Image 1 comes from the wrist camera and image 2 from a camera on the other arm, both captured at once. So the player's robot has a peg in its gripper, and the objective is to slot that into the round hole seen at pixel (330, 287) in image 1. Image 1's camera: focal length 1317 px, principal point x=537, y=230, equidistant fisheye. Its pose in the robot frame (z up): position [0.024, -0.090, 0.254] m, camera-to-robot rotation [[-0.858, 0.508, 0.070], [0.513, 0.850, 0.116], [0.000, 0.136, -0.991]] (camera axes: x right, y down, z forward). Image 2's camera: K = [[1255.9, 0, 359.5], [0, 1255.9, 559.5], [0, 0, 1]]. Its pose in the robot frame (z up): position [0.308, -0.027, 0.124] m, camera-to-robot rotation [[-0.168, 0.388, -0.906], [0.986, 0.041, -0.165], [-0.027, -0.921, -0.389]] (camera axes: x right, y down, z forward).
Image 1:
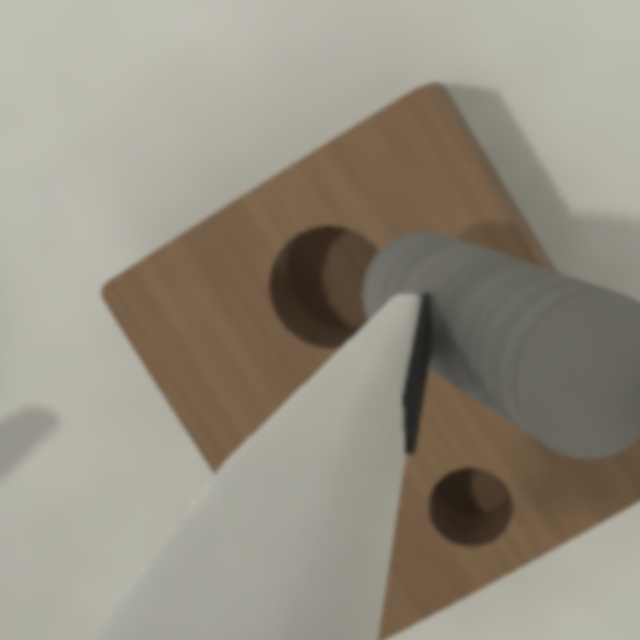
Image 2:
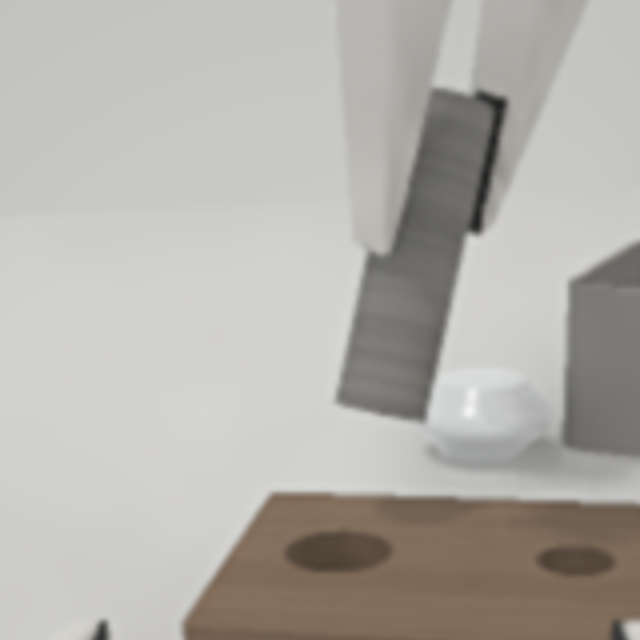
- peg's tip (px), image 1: x=422, y=292
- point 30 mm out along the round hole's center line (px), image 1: x=300, y=322
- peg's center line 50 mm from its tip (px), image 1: x=547, y=352
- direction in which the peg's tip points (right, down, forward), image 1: [-0.39, -0.10, 0.92]
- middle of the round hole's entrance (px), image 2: x=338, y=551
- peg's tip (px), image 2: x=380, y=413
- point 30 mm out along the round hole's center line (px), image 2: x=333, y=408
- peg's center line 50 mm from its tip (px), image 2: x=432, y=173
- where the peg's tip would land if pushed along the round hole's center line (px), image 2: x=382, y=520
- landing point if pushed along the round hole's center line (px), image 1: x=433, y=267
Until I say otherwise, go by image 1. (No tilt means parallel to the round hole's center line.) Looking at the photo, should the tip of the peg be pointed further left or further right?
It should be pointed further right.
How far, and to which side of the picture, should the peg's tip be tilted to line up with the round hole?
22.9° to the right
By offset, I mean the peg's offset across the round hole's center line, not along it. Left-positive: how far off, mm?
-18 mm
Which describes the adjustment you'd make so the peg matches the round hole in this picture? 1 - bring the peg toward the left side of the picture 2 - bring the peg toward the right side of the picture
1
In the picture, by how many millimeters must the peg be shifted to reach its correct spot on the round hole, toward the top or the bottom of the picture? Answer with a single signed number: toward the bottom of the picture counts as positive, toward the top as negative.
+4 mm
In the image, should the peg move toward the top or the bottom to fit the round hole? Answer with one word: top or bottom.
bottom
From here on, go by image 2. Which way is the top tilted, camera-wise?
Away from the camera.
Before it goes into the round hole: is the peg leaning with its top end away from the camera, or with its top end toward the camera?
away
